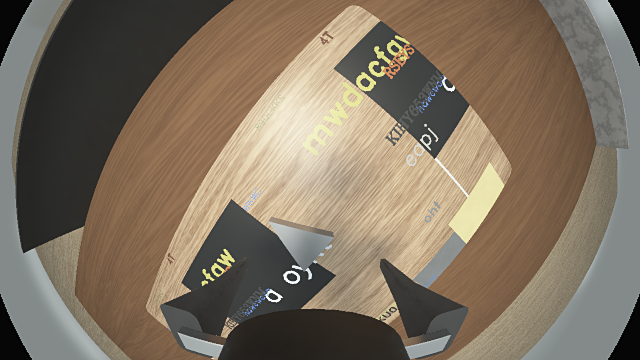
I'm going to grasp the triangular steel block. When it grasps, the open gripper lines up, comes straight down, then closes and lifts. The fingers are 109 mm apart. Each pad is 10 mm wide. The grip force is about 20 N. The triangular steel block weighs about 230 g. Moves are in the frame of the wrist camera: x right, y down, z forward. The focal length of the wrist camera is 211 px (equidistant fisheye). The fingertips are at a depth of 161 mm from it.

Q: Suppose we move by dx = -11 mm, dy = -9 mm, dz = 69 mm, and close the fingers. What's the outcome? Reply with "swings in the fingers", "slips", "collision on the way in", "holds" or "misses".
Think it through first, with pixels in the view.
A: Open fingertips: [258, 231] and [354, 233]
Their height above the table: 6 mm
Way in: clear.
The fingers overlap it by 10 mm from their tips.
Width at the pads: 62 mm
Once gripped, the pads press on it about 15° from head-on.
Weight: about 230 g
Center of mass: [302, 241], 12 mm horizontally from the middle of where it's gripped
The pads can hold that.
Answer: holds
